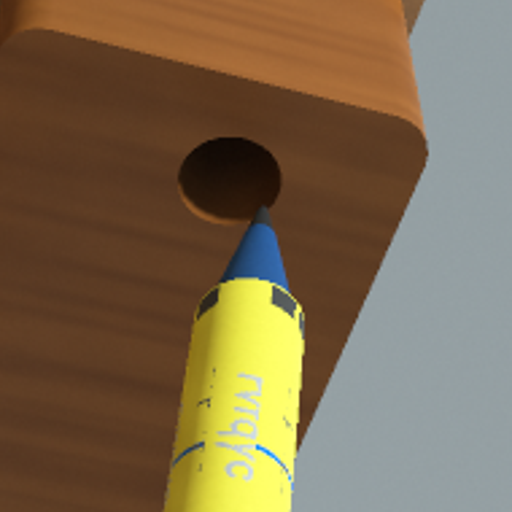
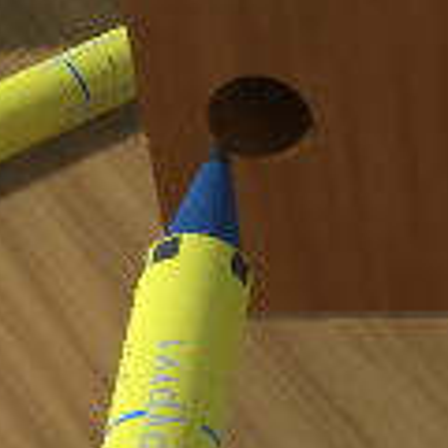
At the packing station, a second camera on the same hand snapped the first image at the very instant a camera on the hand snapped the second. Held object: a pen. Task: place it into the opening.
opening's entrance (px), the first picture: (229, 181)
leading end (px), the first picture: (263, 210)
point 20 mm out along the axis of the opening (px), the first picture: (232, 321)
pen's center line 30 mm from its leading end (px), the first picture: (236, 436)
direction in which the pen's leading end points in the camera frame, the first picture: [0.10, -0.69, 0.71]
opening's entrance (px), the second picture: (260, 119)
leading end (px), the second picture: (222, 141)
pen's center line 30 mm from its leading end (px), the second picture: (173, 397)
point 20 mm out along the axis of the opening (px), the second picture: (230, 258)
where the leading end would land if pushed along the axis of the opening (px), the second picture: (232, 98)
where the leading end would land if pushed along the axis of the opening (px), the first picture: (261, 168)

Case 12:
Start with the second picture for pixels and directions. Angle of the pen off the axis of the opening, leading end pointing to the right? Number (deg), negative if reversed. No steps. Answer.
-1

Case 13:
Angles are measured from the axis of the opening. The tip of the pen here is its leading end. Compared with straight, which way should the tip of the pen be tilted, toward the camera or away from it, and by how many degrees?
Away from the camera, 6°

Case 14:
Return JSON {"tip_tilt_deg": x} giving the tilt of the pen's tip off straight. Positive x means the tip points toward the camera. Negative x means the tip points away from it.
{"tip_tilt_deg": 6}

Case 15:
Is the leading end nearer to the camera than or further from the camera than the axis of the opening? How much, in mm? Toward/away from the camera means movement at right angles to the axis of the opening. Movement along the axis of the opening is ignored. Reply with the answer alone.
nearer, 1.6 mm

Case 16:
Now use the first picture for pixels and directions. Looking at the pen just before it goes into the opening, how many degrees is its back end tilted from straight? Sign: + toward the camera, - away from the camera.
+2°
